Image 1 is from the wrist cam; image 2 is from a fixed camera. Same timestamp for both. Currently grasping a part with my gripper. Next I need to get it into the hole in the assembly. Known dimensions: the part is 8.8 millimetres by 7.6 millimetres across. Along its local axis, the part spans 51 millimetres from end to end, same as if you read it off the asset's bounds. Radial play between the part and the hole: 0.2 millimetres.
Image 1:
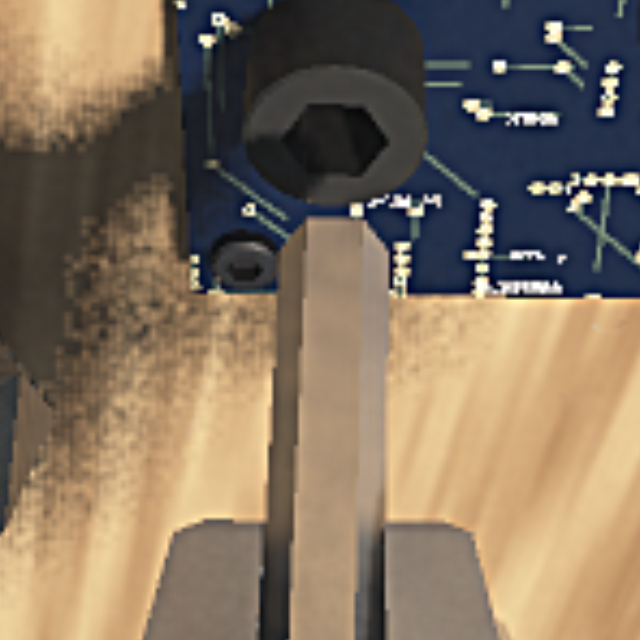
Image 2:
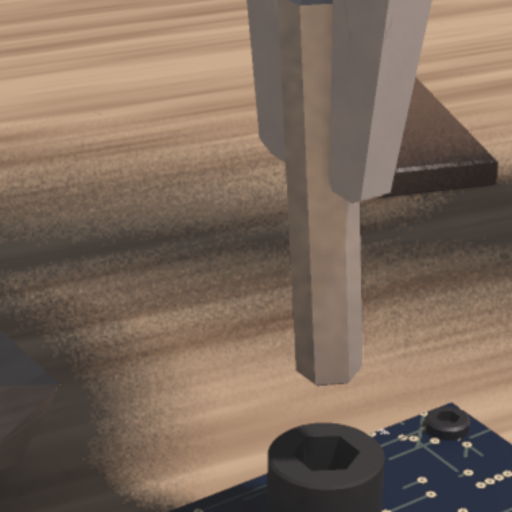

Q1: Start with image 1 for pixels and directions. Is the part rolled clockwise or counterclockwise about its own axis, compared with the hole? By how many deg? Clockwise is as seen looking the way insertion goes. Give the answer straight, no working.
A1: 0°
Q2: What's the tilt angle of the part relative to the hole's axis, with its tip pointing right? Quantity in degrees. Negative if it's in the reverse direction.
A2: 1
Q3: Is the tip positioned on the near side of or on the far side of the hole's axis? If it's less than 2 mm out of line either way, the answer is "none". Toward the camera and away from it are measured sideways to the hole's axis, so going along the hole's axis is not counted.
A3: none
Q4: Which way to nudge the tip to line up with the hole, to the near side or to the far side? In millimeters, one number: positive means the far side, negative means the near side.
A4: 0.1
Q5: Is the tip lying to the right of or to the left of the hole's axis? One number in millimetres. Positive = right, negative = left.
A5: 0.1
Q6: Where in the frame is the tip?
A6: (334, 245)
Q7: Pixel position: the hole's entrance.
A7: (335, 140)
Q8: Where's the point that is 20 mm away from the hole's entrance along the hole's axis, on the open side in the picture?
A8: (332, 308)
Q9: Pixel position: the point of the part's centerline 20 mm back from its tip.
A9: (328, 443)
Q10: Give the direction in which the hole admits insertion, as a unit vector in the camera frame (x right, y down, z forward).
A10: [-0.03, -0.69, 0.73]
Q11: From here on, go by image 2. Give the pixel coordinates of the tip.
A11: (329, 371)
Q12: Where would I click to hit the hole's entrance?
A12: (326, 453)
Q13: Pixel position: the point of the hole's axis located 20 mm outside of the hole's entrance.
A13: (330, 324)
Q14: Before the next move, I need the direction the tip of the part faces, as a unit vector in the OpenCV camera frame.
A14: [0.03, 0.84, 0.55]
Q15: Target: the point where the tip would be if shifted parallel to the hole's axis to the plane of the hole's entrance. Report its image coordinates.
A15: (326, 453)
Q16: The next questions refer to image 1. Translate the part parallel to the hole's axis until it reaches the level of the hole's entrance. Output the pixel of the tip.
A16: (336, 140)
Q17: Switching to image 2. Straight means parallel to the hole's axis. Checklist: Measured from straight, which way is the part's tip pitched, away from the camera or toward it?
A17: The tip is pitched 2° away from the camera.
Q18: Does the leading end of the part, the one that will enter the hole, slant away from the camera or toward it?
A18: away
